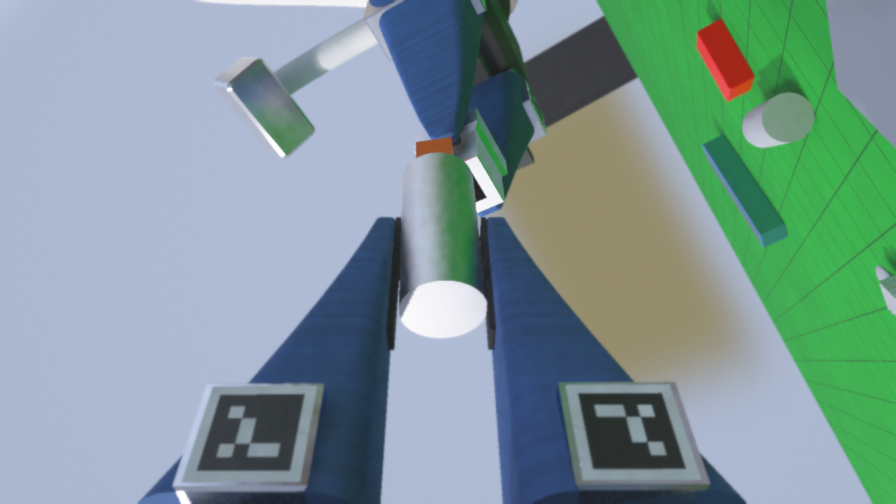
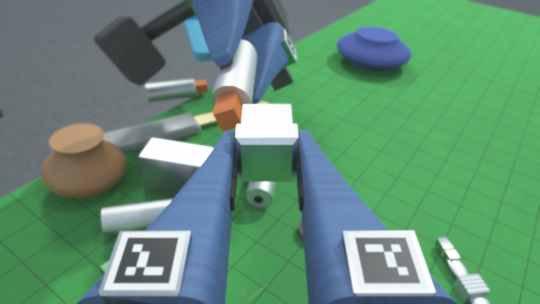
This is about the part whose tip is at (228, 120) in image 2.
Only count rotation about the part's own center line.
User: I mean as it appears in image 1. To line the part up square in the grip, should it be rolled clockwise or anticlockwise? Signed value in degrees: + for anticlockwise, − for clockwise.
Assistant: -8
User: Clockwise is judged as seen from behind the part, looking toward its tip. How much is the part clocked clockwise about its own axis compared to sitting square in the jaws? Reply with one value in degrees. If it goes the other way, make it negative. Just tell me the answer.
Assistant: -8
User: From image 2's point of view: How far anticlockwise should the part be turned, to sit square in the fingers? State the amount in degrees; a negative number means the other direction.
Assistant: +8
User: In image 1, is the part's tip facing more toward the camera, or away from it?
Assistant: away
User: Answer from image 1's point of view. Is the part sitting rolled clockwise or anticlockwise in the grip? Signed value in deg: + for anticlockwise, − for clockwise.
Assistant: +8
